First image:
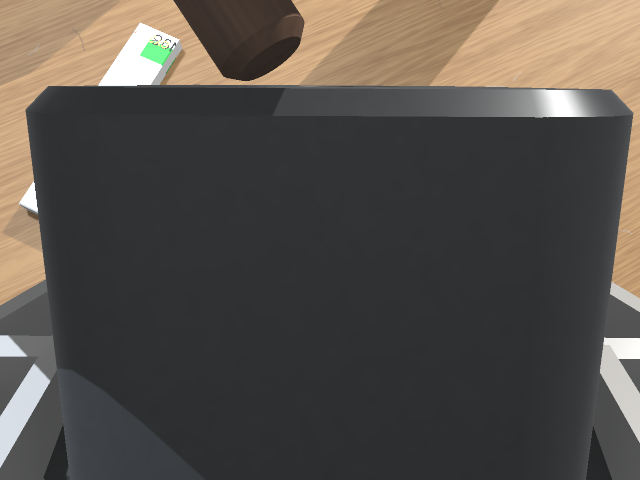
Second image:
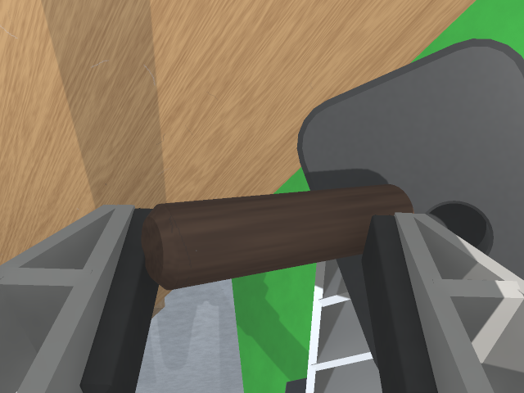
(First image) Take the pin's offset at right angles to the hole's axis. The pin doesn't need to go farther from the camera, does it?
No, it doesn't.

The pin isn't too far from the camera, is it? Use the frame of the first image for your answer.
Yes, it is.

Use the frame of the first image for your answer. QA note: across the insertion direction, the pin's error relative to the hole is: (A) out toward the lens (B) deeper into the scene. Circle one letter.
B

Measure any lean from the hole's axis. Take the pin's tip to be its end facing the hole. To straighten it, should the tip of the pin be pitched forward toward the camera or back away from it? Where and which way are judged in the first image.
The tip should be pitched back away from the camera.

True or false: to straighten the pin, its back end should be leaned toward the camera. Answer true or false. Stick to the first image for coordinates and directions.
true

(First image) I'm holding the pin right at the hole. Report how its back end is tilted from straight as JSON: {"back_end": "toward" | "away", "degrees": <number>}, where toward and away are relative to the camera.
{"back_end": "away", "degrees": 16}

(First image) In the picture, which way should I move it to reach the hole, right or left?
right

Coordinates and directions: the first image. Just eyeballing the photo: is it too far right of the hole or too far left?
It's too far left.

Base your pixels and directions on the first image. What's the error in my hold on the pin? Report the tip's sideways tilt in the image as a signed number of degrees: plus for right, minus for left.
33°
